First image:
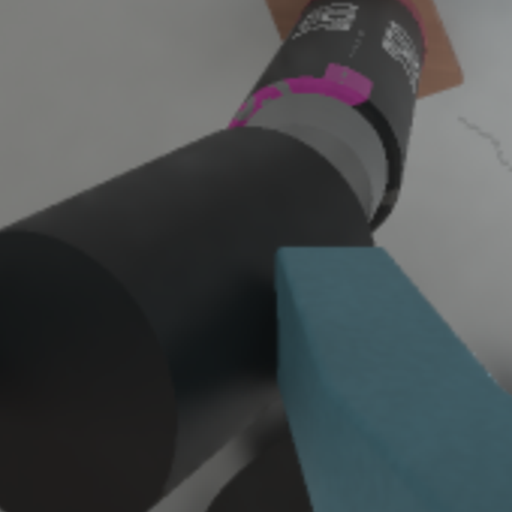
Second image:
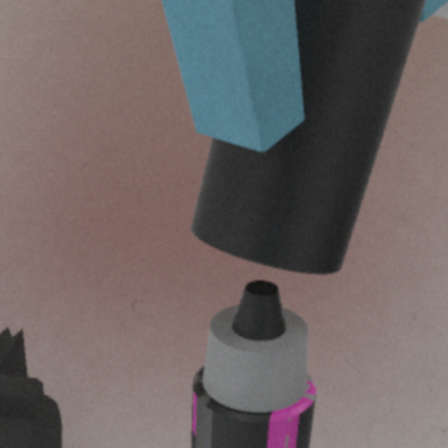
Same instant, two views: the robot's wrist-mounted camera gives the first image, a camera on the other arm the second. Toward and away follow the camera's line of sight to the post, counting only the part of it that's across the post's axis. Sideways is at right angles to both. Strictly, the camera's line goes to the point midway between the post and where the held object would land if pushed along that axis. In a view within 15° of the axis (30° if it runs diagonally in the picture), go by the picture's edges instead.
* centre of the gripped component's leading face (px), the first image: (262, 244)
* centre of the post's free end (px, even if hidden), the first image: (290, 215)
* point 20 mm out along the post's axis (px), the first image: (251, 312)
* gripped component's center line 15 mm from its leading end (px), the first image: (165, 305)
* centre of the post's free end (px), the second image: (261, 287)
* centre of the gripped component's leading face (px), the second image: (265, 249)
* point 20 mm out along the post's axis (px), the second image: (274, 121)
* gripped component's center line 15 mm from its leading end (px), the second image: (301, 120)
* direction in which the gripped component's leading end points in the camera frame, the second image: [-0.23, 0.89, 0.40]
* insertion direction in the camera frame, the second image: [-0.02, 0.80, 0.60]
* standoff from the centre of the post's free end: 4 mm
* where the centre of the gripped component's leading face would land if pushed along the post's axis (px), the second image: (263, 280)
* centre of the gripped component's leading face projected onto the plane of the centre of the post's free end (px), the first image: (270, 226)

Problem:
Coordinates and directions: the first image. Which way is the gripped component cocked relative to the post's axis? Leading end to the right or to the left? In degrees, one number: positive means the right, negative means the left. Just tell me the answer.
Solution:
17

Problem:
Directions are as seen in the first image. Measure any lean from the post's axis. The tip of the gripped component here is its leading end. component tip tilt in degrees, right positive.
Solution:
17

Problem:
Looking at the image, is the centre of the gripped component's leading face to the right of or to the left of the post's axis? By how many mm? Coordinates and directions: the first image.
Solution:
1 mm left

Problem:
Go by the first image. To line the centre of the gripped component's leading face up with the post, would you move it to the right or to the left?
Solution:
right

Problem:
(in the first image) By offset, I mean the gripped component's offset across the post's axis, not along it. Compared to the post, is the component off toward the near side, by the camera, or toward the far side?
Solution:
Toward the far side, 2 mm.

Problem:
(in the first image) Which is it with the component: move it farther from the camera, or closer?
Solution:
Move it closer to the camera, 2 mm.

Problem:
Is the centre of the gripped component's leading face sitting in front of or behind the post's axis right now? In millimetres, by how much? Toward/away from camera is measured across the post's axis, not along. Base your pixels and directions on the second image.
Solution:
2 mm behind

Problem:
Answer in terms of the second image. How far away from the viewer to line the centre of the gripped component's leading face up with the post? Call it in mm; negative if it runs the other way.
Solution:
-2

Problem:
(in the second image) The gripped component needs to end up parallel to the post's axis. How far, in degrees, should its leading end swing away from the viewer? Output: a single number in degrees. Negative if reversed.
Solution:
14

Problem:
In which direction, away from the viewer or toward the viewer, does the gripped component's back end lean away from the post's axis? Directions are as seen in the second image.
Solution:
away
